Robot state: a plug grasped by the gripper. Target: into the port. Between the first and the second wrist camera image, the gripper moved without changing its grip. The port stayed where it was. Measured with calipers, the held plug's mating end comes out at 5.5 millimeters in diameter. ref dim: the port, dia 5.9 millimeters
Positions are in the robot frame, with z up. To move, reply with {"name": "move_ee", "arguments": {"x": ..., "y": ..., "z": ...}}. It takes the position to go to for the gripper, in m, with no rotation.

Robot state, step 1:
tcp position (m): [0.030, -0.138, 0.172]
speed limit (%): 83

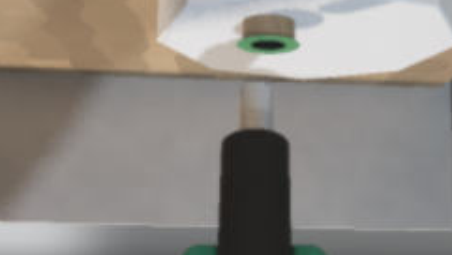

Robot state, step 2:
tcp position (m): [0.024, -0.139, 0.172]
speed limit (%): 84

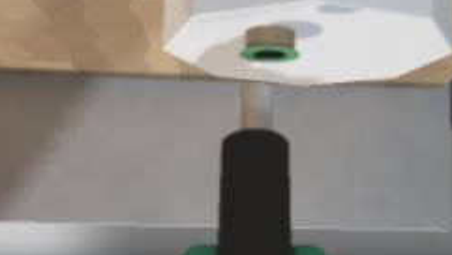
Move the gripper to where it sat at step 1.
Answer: {"name": "move_ee", "arguments": {"x": 0.030, "y": -0.138, "z": 0.172}}
